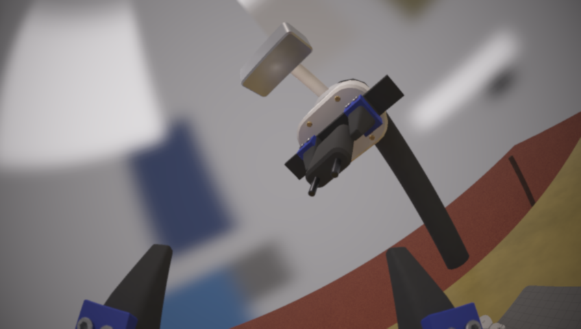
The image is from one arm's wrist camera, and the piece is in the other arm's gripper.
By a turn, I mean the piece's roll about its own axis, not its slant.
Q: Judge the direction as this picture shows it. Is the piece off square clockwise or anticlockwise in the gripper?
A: anticlockwise
